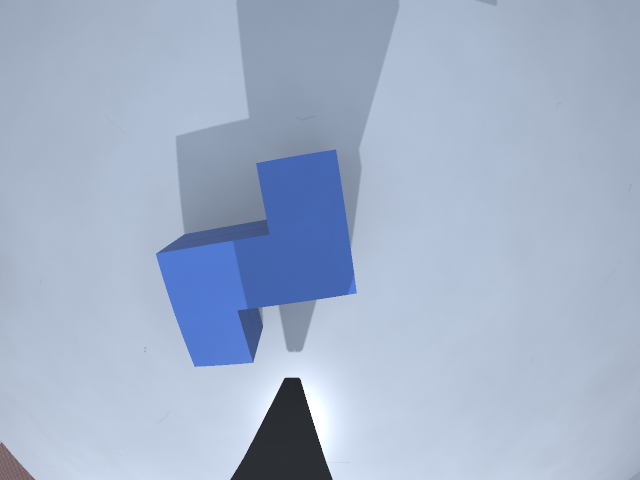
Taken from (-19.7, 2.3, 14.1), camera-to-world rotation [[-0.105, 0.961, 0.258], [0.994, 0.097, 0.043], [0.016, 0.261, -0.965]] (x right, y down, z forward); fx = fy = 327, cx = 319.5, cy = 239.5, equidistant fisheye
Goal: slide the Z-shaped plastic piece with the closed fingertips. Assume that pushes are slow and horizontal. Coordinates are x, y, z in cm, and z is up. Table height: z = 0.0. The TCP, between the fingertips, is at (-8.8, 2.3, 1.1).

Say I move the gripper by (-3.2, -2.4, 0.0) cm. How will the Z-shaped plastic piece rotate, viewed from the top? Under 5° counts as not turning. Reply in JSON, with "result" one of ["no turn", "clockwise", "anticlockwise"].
{"result": "clockwise"}

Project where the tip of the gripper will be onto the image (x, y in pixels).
(244, 321)

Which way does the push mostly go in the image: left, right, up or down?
up

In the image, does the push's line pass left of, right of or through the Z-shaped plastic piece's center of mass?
Left of it
